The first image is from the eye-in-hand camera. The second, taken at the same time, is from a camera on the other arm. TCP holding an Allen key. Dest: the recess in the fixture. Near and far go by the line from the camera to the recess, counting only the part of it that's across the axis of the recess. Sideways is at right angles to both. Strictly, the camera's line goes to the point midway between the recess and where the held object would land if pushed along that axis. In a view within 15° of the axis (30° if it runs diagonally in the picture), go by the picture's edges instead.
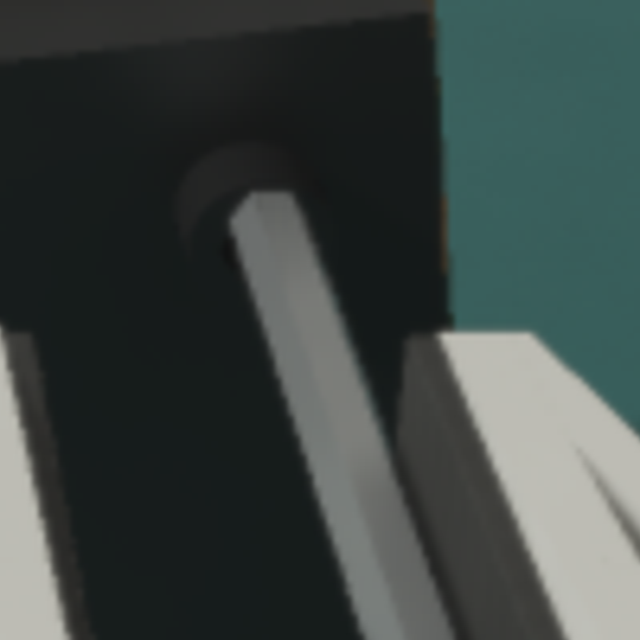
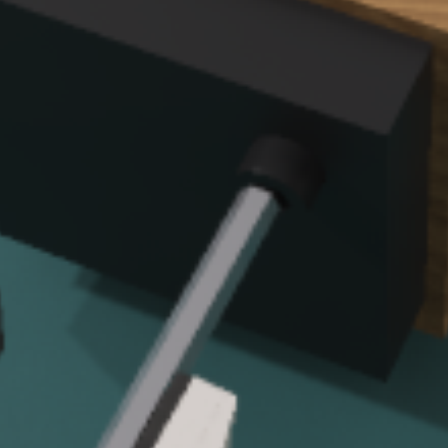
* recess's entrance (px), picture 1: (263, 248)
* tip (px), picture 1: (267, 219)
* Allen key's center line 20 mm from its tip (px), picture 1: (338, 422)
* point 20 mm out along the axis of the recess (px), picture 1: (331, 450)
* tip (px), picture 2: (261, 197)
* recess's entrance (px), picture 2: (269, 198)
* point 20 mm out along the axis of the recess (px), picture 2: (178, 363)
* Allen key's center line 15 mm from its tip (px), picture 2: (192, 321)
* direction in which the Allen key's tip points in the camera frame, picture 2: [0.37, -0.71, 0.60]
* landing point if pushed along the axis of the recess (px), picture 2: (269, 183)
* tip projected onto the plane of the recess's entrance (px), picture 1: (262, 203)
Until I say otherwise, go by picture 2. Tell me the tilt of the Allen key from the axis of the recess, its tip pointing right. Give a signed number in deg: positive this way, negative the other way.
0
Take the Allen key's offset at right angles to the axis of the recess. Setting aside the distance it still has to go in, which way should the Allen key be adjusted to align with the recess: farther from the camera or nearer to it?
Farther
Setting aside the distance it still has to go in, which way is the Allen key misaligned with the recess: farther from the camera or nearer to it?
Nearer
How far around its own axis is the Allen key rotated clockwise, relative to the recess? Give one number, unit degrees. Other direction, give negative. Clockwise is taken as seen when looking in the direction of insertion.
8
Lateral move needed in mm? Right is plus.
0.7 mm
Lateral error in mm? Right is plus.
-0.7 mm
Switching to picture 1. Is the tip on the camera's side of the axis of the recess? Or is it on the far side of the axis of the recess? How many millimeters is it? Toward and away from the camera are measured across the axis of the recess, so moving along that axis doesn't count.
2.8 mm to the camera's side
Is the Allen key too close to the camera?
Yes.
